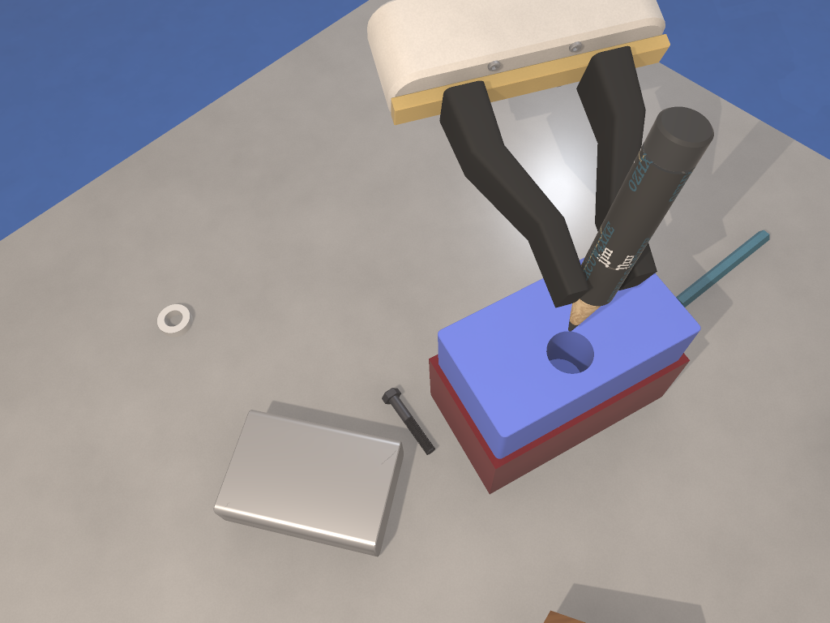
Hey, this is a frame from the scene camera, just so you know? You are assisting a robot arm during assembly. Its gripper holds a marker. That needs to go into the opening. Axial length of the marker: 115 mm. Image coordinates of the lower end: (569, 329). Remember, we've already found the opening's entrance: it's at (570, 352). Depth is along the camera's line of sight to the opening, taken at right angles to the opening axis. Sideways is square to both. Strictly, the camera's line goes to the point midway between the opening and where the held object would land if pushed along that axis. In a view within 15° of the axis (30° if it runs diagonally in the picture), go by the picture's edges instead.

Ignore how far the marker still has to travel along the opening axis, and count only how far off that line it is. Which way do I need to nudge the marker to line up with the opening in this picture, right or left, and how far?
Right, 3.4 mm
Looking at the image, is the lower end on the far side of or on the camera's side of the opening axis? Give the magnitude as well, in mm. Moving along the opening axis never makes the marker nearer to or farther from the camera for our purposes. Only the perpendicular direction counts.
Far side, 4.1 mm
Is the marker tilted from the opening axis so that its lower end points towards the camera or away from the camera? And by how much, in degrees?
Towards, 6.7 degrees
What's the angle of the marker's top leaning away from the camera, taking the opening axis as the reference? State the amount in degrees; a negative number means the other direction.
6.7
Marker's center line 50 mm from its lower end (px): (609, 260)
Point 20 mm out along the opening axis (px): (578, 331)
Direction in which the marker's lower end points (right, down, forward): [-0.10, 0.54, 0.84]
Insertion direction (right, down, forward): [0.04, 0.48, 0.88]
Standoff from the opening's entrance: 11.8 mm
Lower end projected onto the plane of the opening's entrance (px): (565, 341)
